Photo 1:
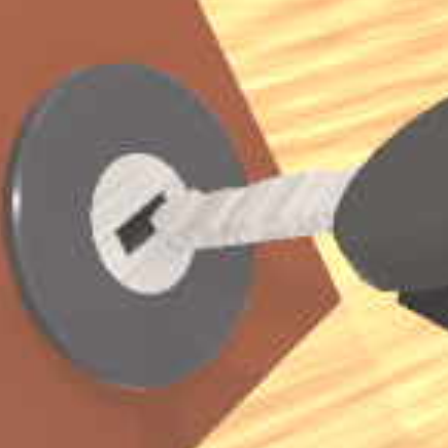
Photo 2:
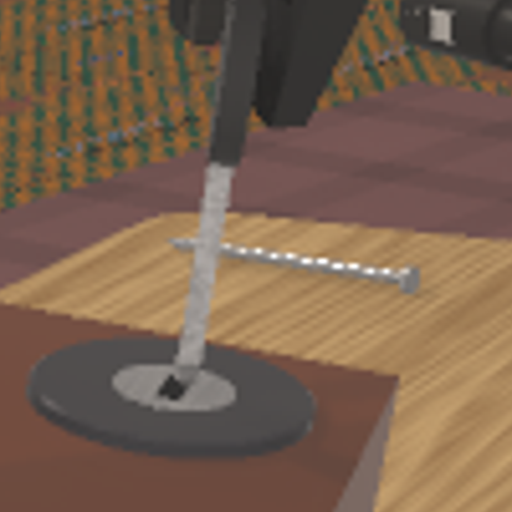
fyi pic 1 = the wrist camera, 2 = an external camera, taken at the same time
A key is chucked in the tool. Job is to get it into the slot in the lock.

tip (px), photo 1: (163, 220)
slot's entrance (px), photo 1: (144, 223)
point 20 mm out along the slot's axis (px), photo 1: (309, 199)
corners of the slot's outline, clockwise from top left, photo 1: (114, 231), (161, 191), (174, 216), (127, 256)
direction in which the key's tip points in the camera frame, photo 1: [-0.78, 0.07, 0.62]
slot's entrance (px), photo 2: (174, 387)
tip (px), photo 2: (185, 378)
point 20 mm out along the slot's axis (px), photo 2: (209, 207)
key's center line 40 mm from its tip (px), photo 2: (244, 21)
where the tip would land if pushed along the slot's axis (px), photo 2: (184, 383)
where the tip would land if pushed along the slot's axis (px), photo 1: (158, 221)
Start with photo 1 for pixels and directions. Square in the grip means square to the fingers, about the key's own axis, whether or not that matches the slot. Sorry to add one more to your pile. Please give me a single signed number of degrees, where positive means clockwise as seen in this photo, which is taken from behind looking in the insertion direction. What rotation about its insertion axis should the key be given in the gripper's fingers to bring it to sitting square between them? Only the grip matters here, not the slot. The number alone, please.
-24
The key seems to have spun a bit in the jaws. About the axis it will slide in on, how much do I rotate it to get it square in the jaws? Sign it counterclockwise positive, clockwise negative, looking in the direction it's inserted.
24°
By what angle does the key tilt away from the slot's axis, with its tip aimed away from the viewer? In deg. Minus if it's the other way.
3
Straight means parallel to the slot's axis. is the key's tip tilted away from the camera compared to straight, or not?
yes
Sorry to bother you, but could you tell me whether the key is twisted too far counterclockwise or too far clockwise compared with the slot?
Counterclockwise
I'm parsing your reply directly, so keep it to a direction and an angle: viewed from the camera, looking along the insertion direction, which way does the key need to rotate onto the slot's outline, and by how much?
clockwise 12°
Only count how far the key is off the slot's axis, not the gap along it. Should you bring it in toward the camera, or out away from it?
In toward the camera
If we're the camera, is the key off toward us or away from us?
away from us
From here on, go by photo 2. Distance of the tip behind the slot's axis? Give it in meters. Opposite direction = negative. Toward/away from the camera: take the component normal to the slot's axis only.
0.0015
